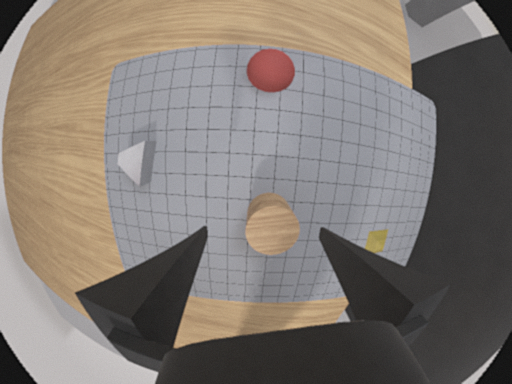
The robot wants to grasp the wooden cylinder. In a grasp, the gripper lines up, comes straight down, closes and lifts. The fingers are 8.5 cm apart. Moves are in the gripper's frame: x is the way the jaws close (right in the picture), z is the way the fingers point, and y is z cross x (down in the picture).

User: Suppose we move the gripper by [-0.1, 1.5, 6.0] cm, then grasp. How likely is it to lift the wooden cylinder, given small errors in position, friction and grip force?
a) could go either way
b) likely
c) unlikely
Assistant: b

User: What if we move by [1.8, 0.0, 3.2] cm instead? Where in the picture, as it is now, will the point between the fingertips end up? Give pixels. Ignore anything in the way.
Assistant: [282, 217]

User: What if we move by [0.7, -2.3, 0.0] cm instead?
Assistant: [276, 203]

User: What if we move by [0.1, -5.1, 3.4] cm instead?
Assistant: [266, 160]

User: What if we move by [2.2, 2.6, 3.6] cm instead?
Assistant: [283, 240]

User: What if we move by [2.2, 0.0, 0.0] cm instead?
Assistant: [293, 233]

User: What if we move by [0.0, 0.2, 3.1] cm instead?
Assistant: [262, 219]

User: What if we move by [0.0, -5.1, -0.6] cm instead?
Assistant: [268, 164]

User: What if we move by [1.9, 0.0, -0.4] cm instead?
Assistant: [291, 236]
